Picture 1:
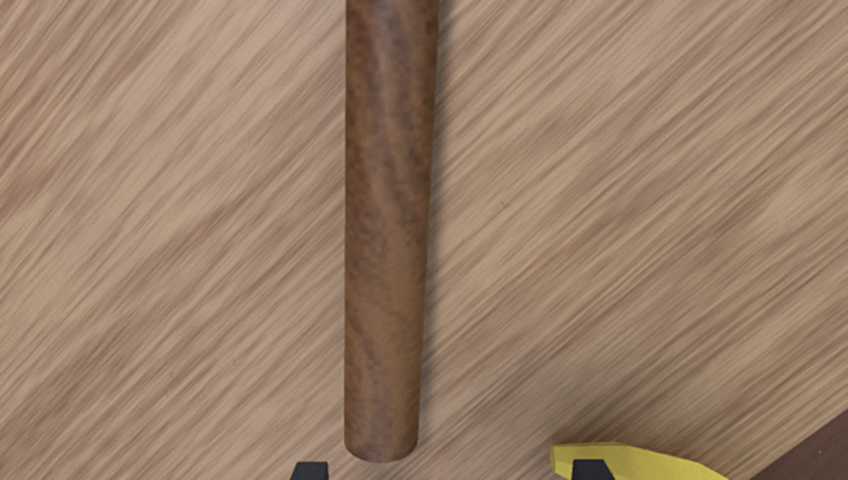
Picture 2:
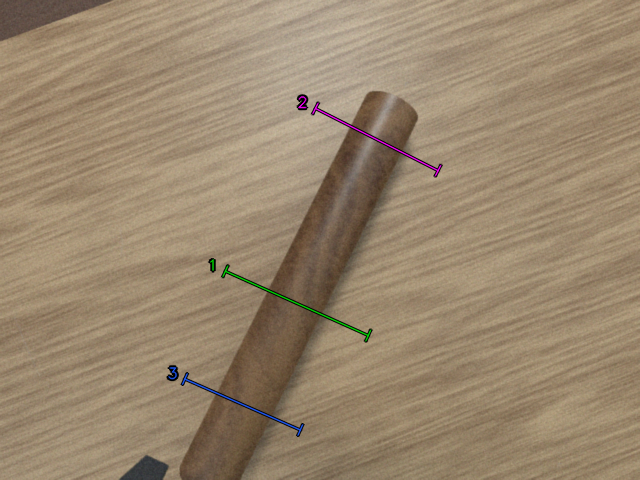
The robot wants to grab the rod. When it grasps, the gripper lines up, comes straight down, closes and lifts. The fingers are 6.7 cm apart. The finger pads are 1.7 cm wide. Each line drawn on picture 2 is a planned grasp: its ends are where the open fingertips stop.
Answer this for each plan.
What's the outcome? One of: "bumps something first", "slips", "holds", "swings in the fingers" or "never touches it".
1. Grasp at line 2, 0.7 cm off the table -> holds
